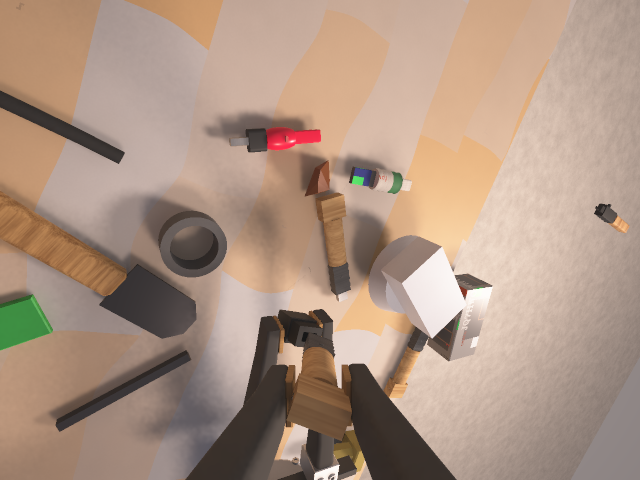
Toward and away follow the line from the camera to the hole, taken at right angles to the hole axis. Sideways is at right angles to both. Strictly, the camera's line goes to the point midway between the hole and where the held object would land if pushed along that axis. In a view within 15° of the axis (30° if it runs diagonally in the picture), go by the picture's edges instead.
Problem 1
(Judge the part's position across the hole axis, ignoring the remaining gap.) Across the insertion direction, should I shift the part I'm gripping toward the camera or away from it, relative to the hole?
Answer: I should shift it toward the camera.
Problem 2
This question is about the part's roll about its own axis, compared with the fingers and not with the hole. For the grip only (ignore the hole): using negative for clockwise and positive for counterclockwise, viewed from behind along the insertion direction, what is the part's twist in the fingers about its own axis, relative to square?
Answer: -21°
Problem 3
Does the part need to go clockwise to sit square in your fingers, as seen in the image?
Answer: No
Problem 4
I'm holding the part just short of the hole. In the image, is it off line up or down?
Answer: up
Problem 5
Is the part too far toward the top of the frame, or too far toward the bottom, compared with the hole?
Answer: Too far toward the top
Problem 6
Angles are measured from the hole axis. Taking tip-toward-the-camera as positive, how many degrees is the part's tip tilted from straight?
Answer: -27 degrees
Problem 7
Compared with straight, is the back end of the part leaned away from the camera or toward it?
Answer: Toward the camera
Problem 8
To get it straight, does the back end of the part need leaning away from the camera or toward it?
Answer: Away from the camera
